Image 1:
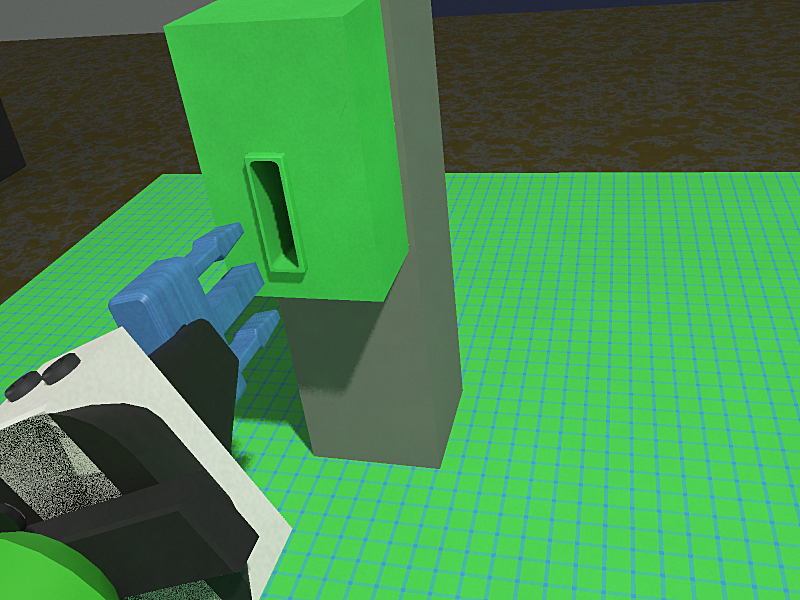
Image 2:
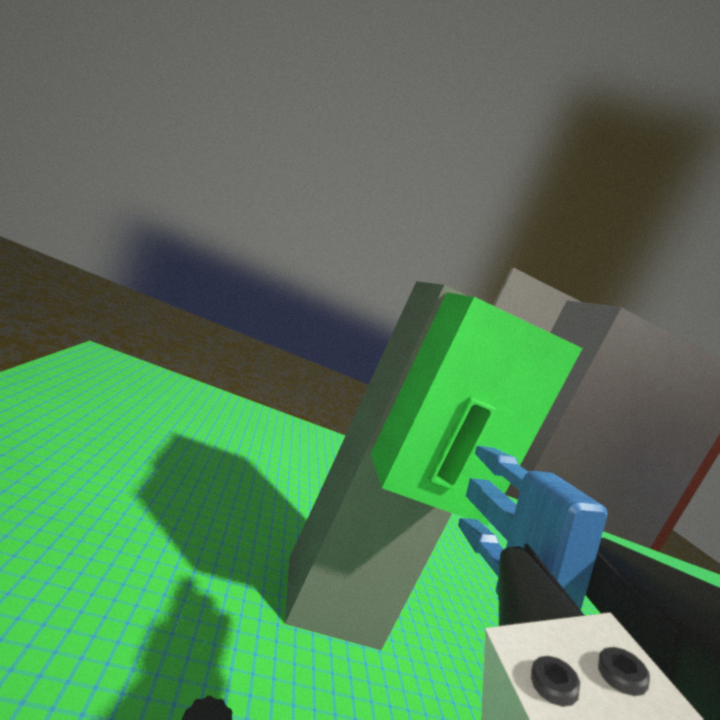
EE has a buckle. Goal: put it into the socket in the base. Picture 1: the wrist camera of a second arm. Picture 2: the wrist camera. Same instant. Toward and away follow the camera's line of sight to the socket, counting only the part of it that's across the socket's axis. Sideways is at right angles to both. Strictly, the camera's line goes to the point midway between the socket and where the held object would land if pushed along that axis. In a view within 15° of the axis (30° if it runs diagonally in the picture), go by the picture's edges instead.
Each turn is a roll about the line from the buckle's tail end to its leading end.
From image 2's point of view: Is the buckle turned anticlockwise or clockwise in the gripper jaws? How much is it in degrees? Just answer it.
13 degrees clockwise
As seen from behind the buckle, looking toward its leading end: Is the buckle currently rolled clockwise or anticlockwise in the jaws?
Clockwise
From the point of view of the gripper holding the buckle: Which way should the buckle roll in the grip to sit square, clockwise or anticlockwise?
Anticlockwise
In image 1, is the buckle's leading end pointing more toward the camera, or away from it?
Away
